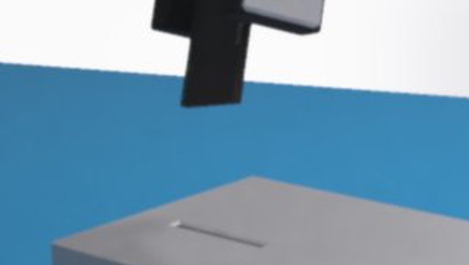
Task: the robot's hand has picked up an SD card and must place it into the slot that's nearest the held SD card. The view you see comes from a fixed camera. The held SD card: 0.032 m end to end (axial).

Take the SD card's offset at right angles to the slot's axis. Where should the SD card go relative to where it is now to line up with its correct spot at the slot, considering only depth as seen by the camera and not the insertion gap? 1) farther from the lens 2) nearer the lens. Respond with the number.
2

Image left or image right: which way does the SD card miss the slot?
Image left

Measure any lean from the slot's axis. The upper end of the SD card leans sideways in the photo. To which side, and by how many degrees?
Right, 8°

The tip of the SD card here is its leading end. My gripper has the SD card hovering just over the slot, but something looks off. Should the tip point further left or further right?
Further right.

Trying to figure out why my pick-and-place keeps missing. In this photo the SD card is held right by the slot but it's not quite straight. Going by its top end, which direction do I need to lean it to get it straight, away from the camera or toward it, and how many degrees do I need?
Toward the camera, 19°

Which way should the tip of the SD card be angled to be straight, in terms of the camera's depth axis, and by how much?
Away from the camera, 19°
